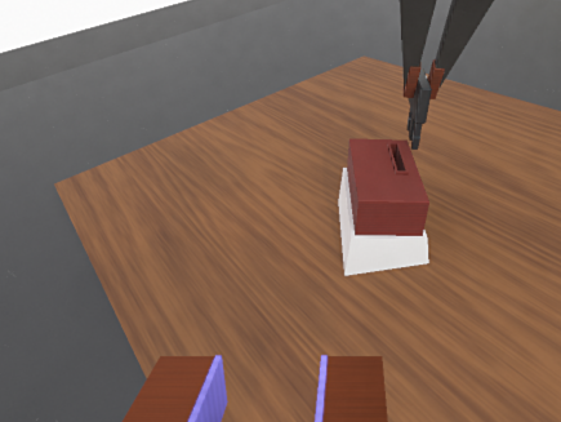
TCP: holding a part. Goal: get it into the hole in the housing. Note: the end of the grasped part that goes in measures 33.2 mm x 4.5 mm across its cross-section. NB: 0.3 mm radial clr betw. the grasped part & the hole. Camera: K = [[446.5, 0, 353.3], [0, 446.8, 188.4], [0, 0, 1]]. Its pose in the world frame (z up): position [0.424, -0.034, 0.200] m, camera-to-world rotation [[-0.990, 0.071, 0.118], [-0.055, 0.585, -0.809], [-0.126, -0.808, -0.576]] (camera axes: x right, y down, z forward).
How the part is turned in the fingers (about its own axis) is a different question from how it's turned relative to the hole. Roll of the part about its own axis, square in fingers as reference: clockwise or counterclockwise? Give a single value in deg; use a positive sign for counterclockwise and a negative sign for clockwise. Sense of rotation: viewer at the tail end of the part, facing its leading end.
0
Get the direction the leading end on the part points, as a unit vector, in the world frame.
[0.20, 0.03, -0.98]
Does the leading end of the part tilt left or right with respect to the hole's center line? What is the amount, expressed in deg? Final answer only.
0°
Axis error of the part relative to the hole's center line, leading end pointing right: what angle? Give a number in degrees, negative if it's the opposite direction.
0
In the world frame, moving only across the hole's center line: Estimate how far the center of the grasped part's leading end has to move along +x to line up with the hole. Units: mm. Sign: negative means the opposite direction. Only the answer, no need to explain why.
10.4
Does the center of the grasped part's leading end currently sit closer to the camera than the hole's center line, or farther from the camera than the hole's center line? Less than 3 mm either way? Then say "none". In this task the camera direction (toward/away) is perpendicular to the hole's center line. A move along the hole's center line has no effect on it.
farther
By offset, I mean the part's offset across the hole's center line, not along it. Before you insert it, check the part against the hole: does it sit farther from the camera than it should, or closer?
Farther
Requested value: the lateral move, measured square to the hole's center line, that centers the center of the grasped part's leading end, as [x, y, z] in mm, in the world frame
[10.4, 26.1, 2.8]
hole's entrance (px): (397, 156)
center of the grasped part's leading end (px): (412, 138)
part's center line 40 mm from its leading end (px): (421, 82)
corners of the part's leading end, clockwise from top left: (406, 128), (412, 128), (418, 149), (411, 149)
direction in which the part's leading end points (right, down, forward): [-0.07, 0.82, 0.57]
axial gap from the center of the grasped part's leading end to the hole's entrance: 0.1 mm
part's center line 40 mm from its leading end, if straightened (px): (421, 82)
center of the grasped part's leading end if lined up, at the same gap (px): (397, 156)
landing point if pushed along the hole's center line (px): (412, 138)
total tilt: 0°
